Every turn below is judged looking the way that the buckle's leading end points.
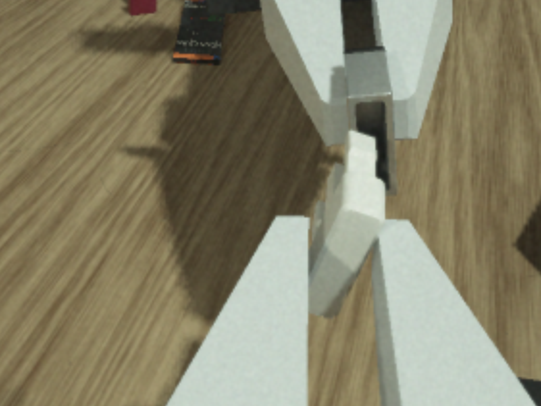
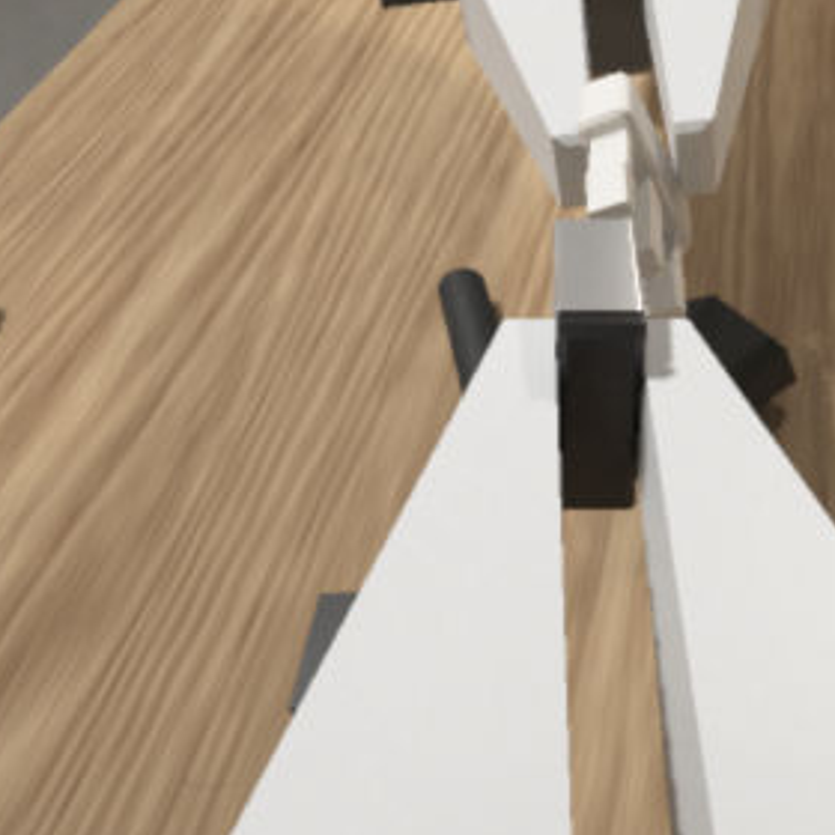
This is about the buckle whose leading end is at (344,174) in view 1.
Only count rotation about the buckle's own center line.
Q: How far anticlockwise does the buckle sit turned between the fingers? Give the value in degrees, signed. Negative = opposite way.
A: -17
